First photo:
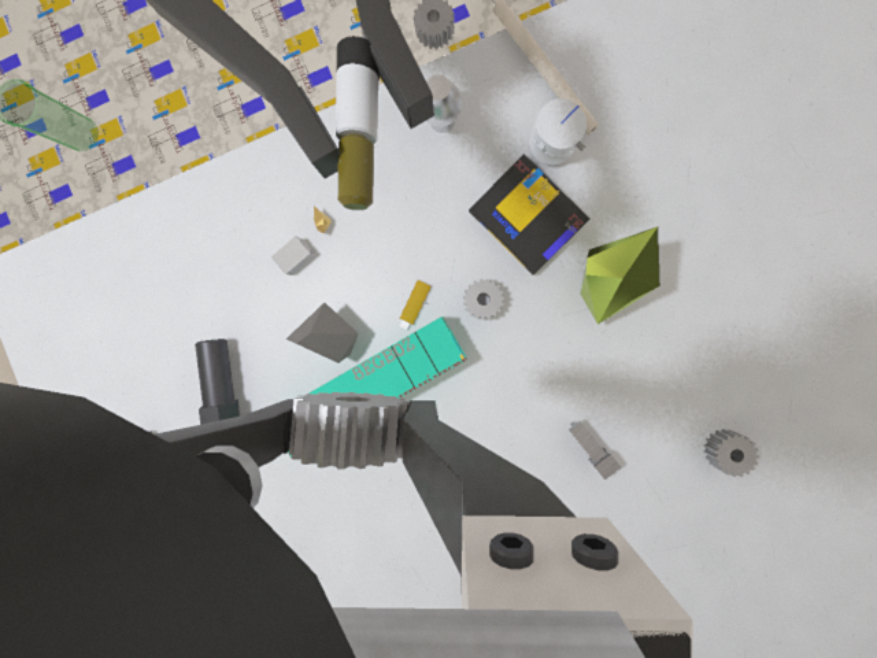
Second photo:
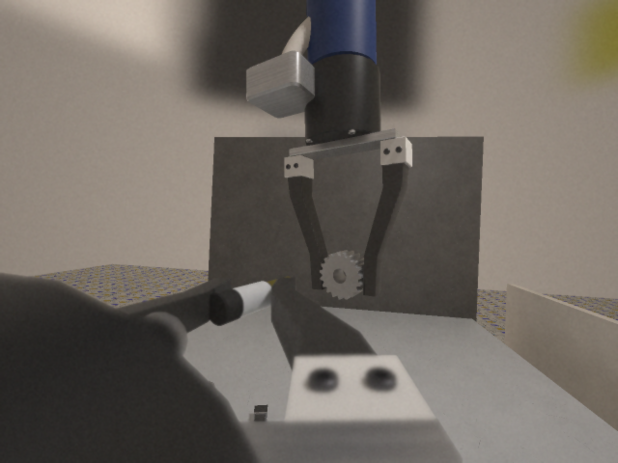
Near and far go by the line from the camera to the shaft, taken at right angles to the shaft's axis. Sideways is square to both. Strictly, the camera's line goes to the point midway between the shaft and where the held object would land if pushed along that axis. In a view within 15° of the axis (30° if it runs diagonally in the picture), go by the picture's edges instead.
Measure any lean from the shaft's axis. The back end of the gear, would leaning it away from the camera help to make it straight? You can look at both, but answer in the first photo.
Yes

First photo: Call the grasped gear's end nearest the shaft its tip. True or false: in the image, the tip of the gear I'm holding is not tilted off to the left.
True

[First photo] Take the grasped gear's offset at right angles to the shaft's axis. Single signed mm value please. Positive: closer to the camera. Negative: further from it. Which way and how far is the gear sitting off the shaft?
-4

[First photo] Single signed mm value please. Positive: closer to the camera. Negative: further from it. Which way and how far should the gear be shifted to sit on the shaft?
4
